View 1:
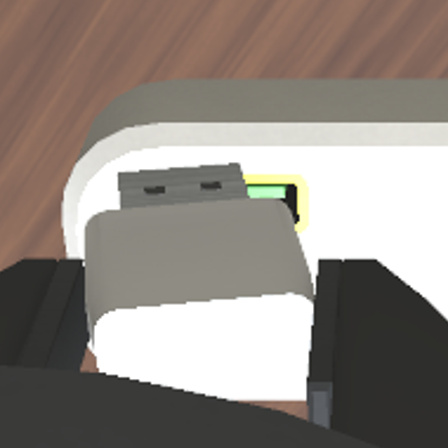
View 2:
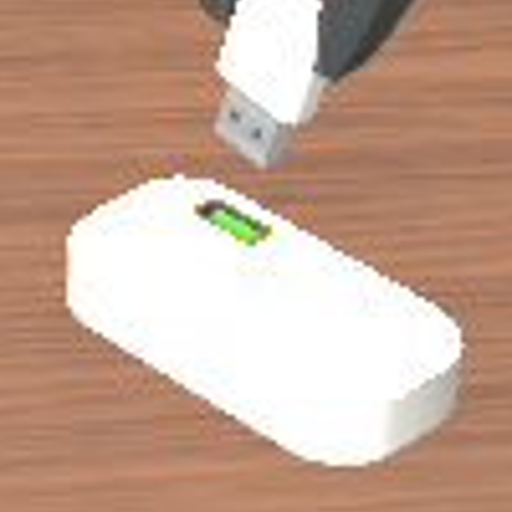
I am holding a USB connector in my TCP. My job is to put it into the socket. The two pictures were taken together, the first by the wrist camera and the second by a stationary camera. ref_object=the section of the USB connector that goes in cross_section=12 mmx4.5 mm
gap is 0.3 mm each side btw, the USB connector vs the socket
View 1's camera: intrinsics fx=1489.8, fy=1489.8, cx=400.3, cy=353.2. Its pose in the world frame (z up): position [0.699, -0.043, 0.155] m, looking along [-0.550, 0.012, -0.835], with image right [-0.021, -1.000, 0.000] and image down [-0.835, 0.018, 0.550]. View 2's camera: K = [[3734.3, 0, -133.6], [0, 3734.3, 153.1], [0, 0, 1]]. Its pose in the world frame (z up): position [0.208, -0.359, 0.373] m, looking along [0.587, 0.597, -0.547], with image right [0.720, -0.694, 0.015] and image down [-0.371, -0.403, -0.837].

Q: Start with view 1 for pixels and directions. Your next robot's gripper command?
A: Swing the USB connector's back end 10° to the left and 7° further from the camera, pivoting on its leading end. Move the USB connector 6.1 mm to the right and 5.6 mm further from the camera. Then slide it straight in.
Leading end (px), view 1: (180, 187)
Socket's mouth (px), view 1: (239, 203)
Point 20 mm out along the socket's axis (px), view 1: (220, 301)
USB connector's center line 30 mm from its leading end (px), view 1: (205, 328)
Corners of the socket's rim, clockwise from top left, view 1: (178, 182), (297, 182), (299, 224), (182, 224)
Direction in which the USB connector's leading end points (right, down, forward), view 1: [-0.19, -0.48, 0.86]
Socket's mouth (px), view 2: (232, 221)
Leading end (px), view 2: (245, 146)
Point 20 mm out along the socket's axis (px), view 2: (240, 123)
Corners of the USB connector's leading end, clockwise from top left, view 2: (212, 131), (229, 123), (279, 162), (261, 170)
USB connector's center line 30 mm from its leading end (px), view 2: (292, 9)
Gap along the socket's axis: 10.0 mm
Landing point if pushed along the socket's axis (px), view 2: (241, 195)
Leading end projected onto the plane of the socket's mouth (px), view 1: (192, 143)
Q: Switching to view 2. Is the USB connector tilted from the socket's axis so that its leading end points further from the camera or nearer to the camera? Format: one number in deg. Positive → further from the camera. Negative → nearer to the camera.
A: +4
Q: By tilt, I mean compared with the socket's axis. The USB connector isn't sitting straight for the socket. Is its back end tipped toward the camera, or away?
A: Toward
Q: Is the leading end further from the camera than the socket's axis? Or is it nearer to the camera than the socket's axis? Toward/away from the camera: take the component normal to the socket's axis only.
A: Further
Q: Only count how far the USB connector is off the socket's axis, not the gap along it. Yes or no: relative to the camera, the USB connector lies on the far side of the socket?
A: Yes
